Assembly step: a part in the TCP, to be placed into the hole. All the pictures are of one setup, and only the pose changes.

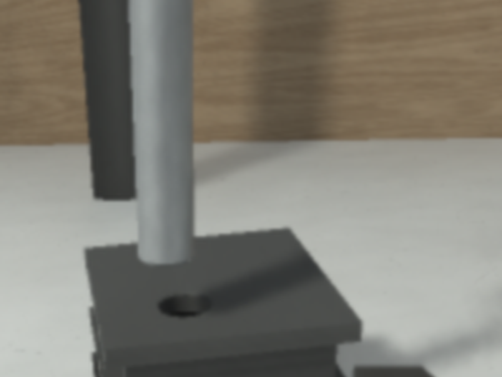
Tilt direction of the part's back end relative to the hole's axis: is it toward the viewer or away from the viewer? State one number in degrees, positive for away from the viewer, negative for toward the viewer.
5
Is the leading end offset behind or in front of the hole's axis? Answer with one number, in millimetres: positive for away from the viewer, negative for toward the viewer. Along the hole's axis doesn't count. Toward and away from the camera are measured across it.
-5.0
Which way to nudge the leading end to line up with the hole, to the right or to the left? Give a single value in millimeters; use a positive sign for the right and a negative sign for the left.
3.0
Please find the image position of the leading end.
[166, 260]
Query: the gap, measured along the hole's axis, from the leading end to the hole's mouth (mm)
11.2 mm

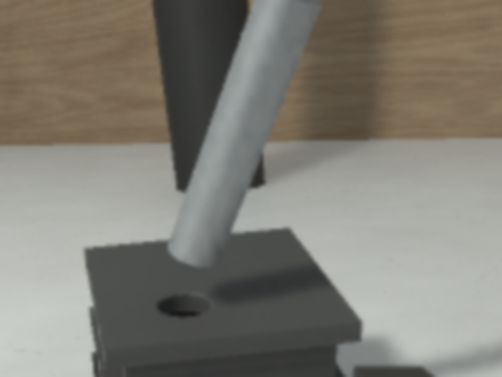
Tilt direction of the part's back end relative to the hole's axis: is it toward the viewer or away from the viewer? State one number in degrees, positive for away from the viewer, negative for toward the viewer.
-3
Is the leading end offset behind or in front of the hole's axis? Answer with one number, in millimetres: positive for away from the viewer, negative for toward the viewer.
-0.2
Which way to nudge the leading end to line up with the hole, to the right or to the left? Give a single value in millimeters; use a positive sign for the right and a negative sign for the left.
-1.5
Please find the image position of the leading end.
[191, 258]
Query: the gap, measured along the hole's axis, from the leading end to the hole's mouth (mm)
9.3 mm

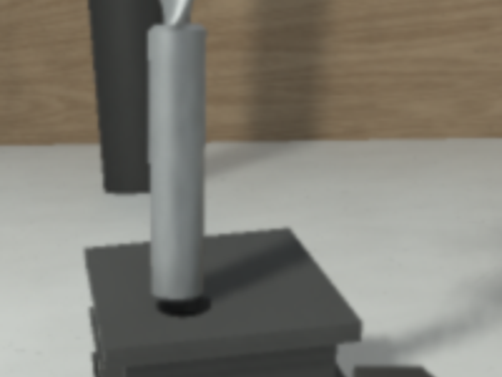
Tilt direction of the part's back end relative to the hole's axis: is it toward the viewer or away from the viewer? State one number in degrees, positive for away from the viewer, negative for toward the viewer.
10
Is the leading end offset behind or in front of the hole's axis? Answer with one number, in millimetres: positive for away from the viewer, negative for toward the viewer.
1.6
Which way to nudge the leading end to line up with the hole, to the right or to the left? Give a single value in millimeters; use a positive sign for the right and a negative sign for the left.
1.2
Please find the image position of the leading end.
[177, 296]
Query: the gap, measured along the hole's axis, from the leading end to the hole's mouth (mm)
0.8 mm

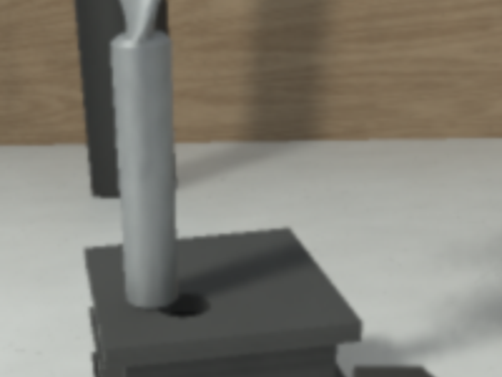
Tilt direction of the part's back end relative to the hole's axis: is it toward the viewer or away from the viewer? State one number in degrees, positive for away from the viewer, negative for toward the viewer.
0
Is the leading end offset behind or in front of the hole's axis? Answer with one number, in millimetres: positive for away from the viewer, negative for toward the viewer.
1.7
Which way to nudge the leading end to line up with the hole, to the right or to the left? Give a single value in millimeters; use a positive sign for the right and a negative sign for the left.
6.0
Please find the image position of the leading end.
[152, 301]
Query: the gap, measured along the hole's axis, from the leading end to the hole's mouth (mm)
0.2 mm

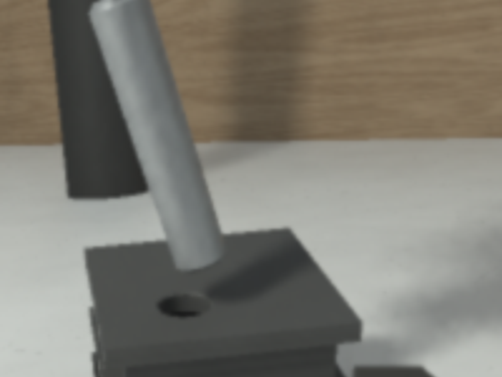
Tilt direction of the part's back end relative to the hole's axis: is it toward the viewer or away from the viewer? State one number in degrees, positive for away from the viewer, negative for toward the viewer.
1
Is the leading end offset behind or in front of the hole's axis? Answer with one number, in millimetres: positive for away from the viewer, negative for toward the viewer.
1.1
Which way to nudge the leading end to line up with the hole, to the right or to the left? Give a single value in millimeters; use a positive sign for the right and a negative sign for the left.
-3.5
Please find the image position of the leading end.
[202, 261]
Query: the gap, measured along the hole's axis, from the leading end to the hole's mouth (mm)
8.0 mm

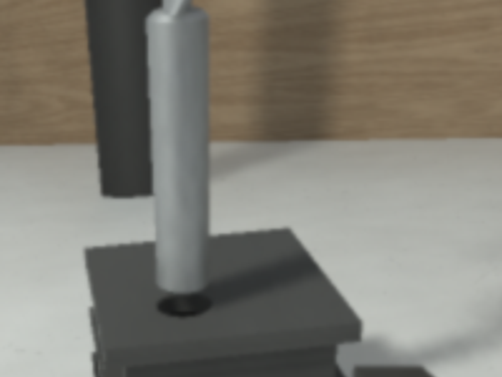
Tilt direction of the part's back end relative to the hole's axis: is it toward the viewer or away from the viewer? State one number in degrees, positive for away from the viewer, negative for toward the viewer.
0
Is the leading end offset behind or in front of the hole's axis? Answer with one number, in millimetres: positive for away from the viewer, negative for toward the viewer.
0.0
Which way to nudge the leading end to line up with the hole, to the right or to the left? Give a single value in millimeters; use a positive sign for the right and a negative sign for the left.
0.0
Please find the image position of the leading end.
[183, 286]
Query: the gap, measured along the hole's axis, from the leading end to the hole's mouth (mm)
3.8 mm
